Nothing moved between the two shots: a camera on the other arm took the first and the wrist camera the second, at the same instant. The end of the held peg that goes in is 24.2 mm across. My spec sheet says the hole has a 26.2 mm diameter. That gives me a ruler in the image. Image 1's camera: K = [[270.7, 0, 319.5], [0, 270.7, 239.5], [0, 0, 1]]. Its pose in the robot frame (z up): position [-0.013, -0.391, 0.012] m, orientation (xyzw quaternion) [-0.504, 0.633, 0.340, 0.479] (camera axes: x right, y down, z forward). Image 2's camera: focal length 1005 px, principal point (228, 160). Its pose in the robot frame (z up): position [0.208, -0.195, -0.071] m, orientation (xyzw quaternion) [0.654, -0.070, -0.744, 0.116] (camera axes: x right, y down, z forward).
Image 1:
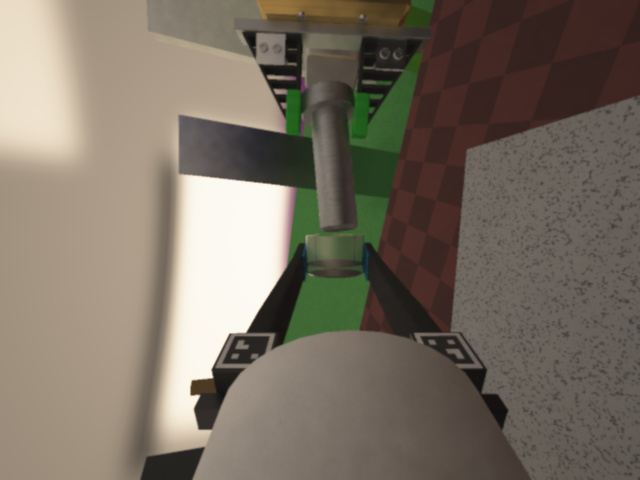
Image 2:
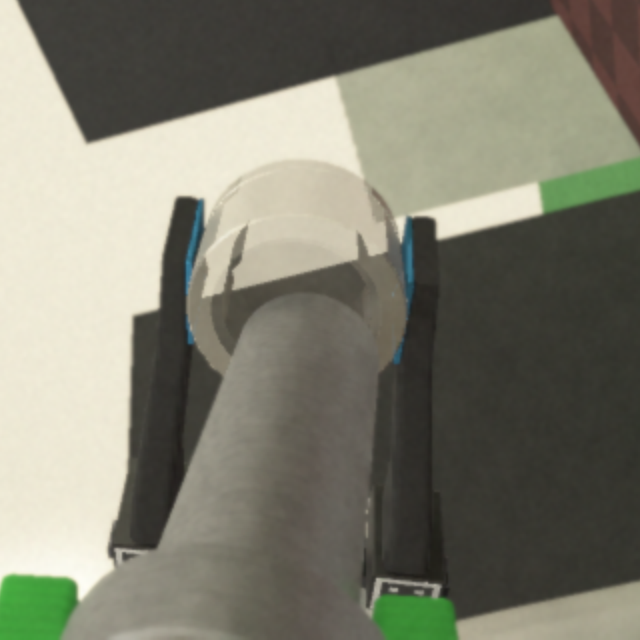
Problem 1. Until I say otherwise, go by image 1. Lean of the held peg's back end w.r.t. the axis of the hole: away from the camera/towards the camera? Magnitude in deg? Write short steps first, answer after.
If it were straight, the held peg would be seen about 89° from end-on
It's seen about 96° from end-on
Its back end leans 96 - 89 = 7° away from the camera, so its leading end points towards the camera
Answer: away, 7°
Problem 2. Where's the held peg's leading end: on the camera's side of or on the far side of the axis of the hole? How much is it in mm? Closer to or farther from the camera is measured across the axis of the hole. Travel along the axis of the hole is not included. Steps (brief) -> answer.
Image 1: leading end at (339, 230), hole at (334, 235)
Image 2: leading end at (308, 353), hole at (295, 313)
Let g be the gap along the axis, d the offset away from image 1's camera, and s the offset to the right in image 1
s ≈ 3.0 mm
In image 1 it looks 3.1 mm out along the axis: 1.0 g + 0.03 d = 3.1
In image 2 it looks 6.5 mm out along the axis: 0.53 g - 0.85 d + 0.03 s = 6.5
Solving: g = 3.3 mm, d = -5.5 mm
Answer: camera's side, 5.5 mm
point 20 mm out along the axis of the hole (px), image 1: (334, 204)
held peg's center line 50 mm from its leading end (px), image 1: (332, 154)
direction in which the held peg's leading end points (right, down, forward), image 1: [0.09, 0.99, -0.07]
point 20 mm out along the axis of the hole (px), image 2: (289, 382)
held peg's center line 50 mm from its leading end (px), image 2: (267, 532)
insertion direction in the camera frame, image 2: [0.11, -0.39, 0.92]
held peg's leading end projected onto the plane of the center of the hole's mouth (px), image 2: (309, 342)
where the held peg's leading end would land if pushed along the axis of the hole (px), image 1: (339, 235)
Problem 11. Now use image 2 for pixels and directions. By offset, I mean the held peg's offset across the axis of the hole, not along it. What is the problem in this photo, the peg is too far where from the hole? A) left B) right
B
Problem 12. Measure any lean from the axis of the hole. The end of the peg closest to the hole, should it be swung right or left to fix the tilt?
It should be swung left.
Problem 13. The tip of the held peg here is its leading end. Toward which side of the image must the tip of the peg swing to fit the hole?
Left
